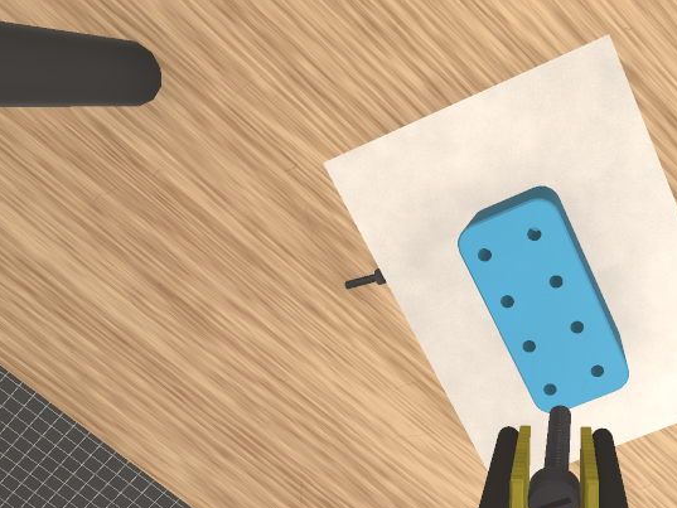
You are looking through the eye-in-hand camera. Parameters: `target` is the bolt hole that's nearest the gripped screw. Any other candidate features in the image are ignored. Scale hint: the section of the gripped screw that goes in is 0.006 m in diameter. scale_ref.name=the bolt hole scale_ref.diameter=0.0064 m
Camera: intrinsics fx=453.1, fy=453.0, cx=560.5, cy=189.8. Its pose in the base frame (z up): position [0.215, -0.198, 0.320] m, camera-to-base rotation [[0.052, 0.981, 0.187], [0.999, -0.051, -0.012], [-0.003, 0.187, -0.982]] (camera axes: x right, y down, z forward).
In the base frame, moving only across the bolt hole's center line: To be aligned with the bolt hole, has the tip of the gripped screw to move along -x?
yes
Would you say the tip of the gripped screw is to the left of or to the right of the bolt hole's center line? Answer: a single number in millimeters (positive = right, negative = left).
2.3
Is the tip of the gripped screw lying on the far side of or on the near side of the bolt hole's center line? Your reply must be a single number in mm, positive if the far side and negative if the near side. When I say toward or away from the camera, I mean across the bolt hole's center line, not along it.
1.4
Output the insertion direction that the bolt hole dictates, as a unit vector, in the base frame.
[0.00, 0.00, -1.00]
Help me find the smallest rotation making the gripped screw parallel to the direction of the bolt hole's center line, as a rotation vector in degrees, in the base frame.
[-3, -2, 0]
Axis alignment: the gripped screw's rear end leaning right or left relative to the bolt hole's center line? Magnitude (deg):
left, 3°
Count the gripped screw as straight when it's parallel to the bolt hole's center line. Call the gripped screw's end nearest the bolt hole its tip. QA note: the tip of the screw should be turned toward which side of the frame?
Left
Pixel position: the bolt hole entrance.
[556, 281]
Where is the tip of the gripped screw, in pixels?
[560, 414]
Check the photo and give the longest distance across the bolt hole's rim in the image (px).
14 px
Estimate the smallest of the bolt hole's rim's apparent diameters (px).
13 px
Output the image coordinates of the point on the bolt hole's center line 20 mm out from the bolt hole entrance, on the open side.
[555, 300]
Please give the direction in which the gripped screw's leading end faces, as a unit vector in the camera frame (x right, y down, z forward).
[0.05, -0.22, 0.97]
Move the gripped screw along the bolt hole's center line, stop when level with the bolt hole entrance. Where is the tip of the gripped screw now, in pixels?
[561, 284]
